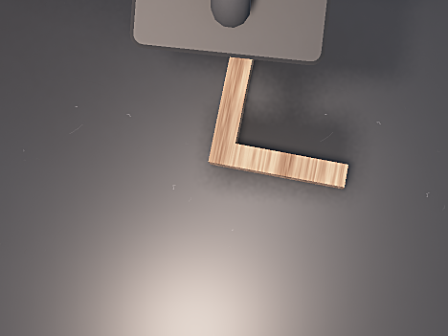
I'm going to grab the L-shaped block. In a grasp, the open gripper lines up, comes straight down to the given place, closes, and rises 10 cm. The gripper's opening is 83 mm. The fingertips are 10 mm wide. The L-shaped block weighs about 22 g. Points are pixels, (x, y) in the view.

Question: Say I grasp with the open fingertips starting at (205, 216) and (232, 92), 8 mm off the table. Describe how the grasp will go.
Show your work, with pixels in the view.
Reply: Way in: a finger hits the L-shaped block at (238, 86).
Answer: A finger hits the L-shaped block on the way in.
